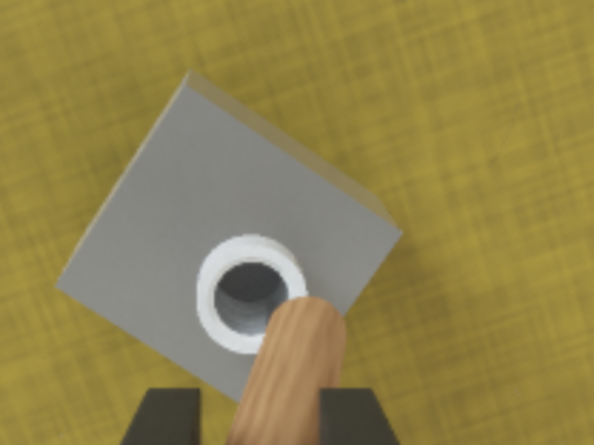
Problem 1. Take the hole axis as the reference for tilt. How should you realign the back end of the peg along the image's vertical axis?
Tilt it up

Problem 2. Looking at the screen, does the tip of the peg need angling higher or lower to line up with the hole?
Lower

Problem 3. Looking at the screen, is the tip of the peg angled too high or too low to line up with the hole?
Too high

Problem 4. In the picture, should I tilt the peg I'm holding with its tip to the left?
Yes

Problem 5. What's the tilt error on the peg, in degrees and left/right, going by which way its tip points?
8° right

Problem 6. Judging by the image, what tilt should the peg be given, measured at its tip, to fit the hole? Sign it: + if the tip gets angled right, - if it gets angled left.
-8°

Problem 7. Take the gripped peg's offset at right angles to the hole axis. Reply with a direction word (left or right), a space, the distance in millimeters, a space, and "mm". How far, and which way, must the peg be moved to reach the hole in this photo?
left 8.0 mm
